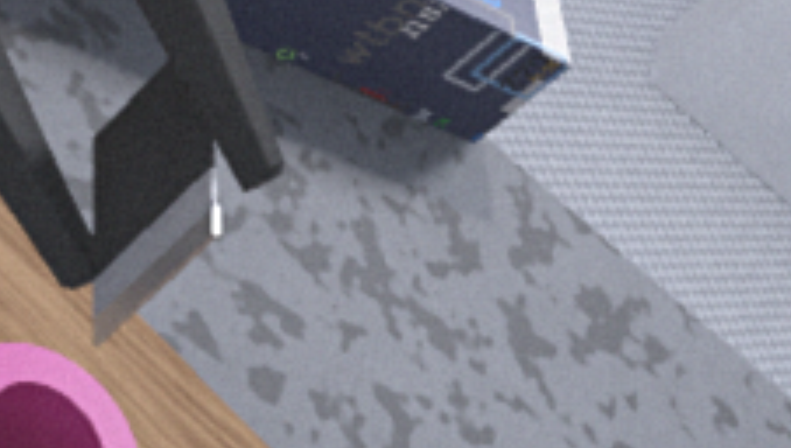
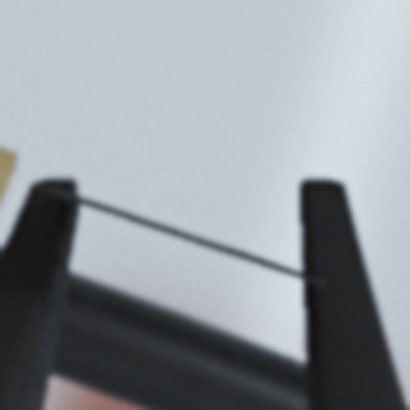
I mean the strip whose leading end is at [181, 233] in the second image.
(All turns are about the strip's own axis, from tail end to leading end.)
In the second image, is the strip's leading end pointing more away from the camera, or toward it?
away
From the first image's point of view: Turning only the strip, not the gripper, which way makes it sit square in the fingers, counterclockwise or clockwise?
clockwise
